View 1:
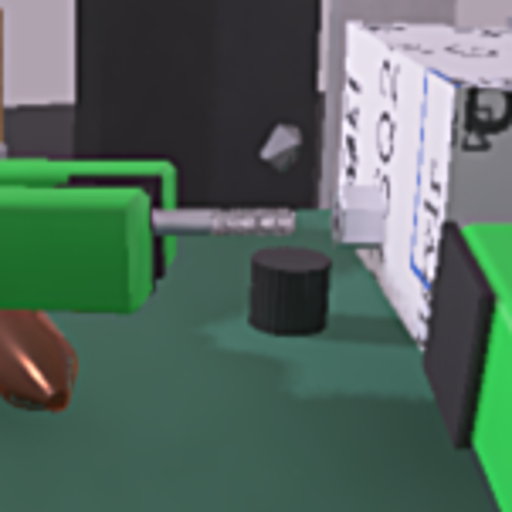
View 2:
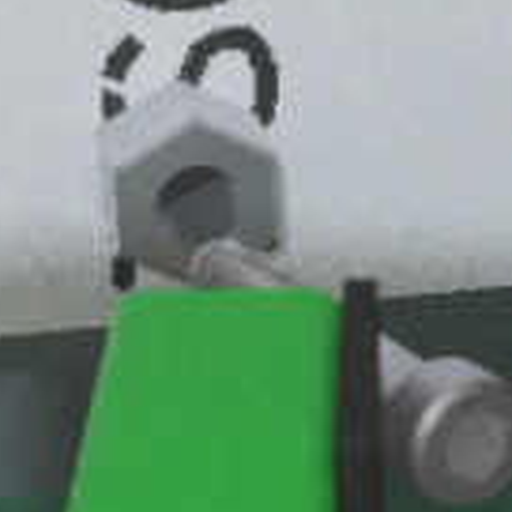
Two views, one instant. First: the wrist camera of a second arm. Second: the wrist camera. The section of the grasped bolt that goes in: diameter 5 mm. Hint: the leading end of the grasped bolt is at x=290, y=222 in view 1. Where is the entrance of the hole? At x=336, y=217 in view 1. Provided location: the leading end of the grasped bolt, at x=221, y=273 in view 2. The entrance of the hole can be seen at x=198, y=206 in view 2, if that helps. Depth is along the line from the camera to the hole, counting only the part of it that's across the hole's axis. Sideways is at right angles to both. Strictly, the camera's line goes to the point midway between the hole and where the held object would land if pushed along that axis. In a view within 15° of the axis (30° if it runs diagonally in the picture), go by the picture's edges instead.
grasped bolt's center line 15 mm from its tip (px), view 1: x=220, y=222
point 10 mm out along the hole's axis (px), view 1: x=286, y=217
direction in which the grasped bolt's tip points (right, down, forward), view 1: [0.97, 0.00, 0.26]
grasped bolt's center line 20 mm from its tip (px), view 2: x=361, y=368
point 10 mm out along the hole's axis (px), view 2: x=223, y=261
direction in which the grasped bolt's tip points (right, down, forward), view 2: [-0.48, -0.30, 0.83]
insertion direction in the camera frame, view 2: [-0.23, -0.40, 0.89]
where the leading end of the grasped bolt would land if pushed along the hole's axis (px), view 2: x=198, y=222
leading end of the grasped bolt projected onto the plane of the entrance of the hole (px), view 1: x=336, y=223
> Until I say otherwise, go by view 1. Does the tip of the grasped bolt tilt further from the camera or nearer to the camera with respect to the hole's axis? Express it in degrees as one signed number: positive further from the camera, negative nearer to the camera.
16
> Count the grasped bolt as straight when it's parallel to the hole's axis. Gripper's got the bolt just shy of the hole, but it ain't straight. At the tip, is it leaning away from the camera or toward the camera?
Away
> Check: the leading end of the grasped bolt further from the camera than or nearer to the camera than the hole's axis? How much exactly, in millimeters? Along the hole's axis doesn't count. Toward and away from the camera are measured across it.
0.4 mm further
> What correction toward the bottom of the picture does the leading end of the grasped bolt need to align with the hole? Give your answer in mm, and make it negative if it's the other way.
-1.2
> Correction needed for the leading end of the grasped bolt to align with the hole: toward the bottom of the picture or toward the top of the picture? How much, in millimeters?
1.2 mm up
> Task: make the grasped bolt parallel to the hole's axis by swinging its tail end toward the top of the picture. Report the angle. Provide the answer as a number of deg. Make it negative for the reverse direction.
1
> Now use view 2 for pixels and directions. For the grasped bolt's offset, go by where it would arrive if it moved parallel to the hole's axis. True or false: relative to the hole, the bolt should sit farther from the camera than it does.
False
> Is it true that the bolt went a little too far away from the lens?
Yes
